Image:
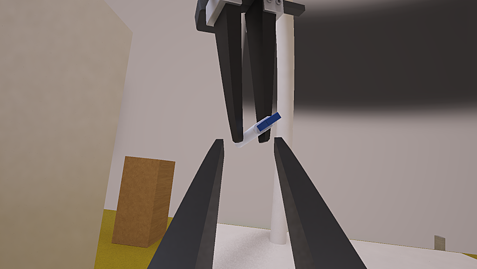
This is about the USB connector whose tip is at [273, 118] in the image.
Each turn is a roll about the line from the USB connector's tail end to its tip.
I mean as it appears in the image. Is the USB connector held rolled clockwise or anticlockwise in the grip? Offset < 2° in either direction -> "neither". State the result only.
anticlockwise

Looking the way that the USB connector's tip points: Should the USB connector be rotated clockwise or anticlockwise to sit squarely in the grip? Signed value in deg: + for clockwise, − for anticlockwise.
-30

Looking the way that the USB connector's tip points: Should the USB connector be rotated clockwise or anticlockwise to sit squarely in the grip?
anticlockwise

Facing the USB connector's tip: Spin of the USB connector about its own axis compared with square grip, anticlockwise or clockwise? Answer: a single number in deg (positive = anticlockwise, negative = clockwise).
30
